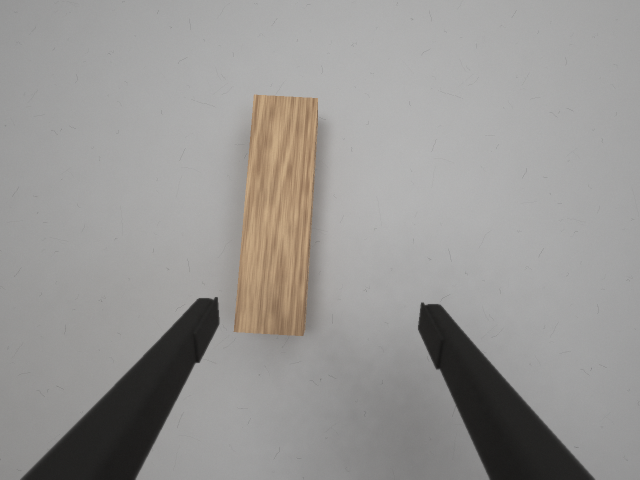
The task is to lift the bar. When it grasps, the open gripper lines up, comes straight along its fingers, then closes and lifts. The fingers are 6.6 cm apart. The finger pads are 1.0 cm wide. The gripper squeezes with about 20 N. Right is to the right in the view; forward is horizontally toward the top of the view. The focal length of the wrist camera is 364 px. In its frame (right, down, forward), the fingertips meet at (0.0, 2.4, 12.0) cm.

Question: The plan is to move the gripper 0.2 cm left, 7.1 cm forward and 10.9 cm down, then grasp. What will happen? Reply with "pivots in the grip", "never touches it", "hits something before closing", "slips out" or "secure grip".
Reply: hits something before closing
